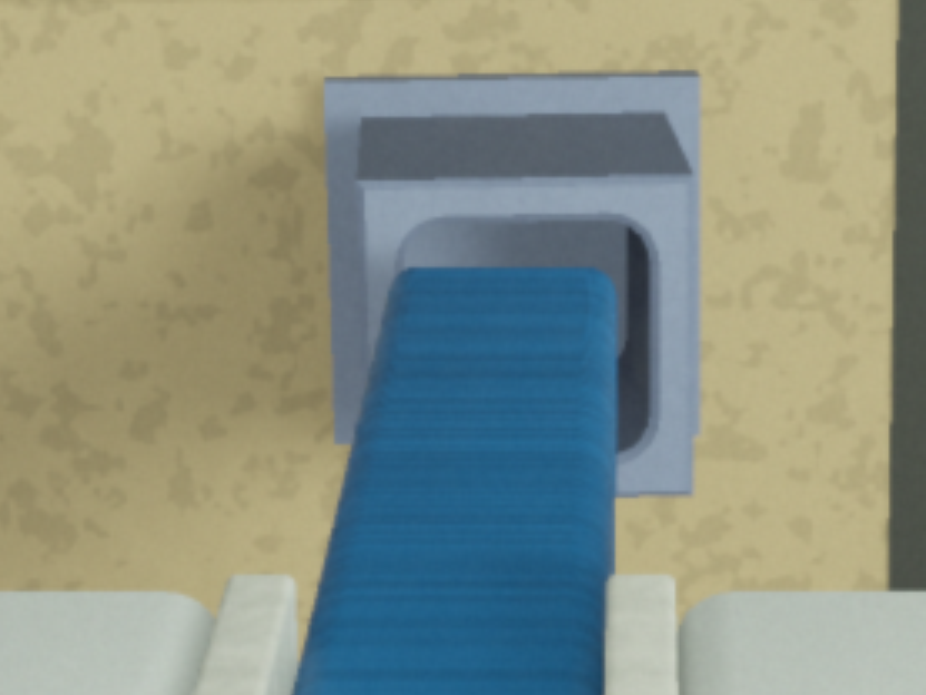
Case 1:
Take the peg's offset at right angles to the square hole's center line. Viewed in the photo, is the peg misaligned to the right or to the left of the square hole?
Left
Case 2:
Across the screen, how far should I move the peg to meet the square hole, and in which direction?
1.4 mm to the right
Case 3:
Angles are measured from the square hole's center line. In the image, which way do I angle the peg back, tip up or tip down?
Tip down
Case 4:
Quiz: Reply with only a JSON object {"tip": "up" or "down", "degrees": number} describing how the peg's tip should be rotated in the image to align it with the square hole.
{"tip": "down", "degrees": 5}
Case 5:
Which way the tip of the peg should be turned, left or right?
It should be turned to the left.
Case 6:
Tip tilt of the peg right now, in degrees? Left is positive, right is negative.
-4°
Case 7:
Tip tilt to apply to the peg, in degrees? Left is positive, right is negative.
+4°
